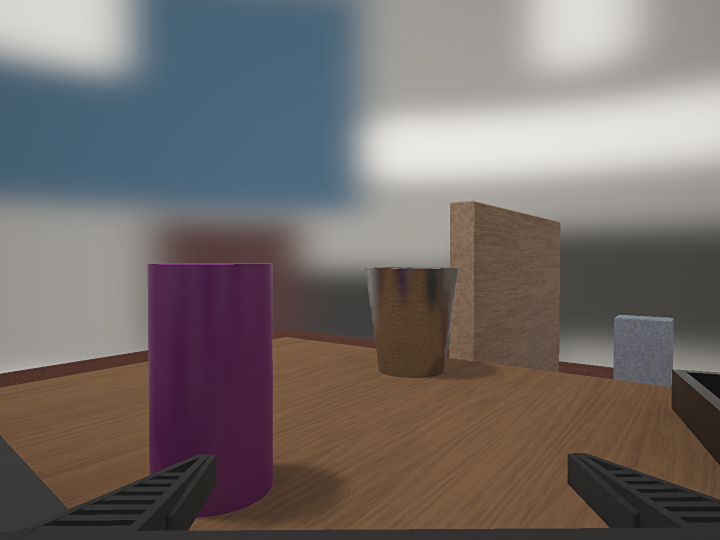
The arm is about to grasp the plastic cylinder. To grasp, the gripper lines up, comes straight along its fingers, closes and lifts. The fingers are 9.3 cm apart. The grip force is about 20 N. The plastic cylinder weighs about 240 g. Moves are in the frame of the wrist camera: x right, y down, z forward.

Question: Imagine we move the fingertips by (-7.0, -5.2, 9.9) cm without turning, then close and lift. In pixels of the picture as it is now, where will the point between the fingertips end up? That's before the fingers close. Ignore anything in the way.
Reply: (229, 271)

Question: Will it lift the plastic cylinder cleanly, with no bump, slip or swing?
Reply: Yes

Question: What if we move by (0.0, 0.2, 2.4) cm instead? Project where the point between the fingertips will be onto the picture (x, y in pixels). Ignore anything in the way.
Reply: (387, 444)

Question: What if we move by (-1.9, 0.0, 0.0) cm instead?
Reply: (322, 468)

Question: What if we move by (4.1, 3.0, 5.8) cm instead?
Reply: (489, 484)
